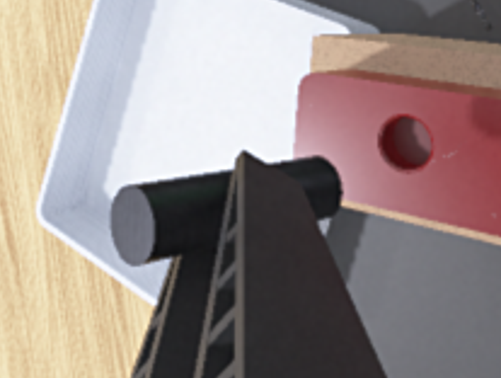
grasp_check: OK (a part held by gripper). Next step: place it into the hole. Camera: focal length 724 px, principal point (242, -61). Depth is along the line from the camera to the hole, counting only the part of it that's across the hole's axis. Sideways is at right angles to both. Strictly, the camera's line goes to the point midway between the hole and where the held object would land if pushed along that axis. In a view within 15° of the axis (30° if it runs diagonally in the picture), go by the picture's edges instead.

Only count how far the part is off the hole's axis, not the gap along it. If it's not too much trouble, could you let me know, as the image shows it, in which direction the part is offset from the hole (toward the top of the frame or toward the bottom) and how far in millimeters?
Toward the bottom of the frame, 2 mm

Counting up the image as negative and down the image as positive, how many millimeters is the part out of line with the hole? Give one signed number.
+2 mm

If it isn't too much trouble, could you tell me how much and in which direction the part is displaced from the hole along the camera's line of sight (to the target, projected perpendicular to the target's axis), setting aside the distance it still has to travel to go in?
6 mm away from the camera

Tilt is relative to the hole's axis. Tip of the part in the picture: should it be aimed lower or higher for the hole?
higher

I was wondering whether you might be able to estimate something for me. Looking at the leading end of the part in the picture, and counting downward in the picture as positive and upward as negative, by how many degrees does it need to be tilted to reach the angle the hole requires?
-7°

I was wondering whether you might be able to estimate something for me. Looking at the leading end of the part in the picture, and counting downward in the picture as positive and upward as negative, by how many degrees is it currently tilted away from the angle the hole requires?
+7°

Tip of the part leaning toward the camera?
Yes

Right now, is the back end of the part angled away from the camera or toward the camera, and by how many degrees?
Away from the camera, 14 degrees

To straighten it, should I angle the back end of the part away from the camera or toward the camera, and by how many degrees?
Toward the camera, 14 degrees
